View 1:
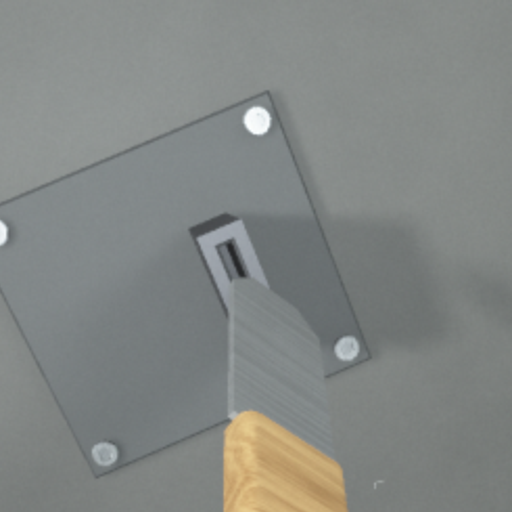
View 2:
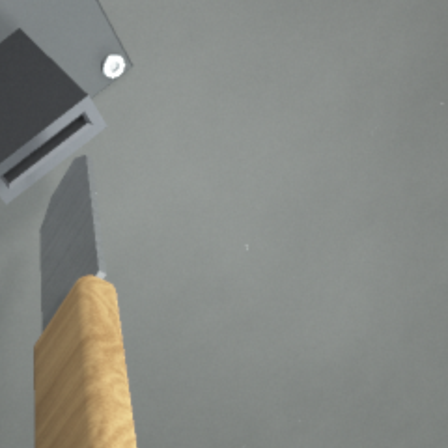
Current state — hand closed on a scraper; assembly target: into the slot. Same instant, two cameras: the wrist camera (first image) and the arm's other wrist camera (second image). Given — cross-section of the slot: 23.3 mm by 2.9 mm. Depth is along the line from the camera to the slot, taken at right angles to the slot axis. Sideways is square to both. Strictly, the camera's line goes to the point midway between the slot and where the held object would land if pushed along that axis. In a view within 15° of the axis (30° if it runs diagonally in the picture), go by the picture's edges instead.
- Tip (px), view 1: (274, 294)
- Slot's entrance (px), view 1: (248, 297)
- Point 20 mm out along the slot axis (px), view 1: (257, 308)
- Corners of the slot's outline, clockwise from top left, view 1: (219, 247), (232, 242), (275, 345), (263, 351)
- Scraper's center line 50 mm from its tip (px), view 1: (282, 430)
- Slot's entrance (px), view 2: (46, 150)
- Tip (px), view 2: (64, 178)
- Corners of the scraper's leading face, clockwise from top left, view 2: (74, 158), (77, 159), (54, 198), (51, 197)
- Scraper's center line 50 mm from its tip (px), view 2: (72, 300)
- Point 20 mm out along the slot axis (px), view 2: (81, 191)
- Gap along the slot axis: 5.9 mm
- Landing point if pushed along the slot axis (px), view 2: (54, 167)
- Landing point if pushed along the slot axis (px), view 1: (270, 291)
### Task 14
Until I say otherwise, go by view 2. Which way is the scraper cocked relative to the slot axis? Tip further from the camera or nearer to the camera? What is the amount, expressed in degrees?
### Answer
Further, 14°
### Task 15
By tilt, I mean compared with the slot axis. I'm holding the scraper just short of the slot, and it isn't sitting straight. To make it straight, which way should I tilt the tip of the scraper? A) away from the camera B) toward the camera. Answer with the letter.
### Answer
B
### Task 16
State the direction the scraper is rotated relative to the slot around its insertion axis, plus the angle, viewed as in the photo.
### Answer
counterclockwise, 31°
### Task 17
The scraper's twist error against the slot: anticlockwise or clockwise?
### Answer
The twist error is anticlockwise.
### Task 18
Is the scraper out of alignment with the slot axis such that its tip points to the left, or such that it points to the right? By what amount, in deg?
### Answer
Right, 16°
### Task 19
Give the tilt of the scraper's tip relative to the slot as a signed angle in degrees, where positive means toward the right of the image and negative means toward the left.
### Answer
+16°
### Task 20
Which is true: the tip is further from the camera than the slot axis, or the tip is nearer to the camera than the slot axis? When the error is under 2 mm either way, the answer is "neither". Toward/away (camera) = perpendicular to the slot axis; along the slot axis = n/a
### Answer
Further
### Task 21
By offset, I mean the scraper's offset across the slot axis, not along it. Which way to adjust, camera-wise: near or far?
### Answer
Near.
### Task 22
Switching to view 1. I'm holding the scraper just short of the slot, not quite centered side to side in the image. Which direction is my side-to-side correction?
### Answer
Leftward.
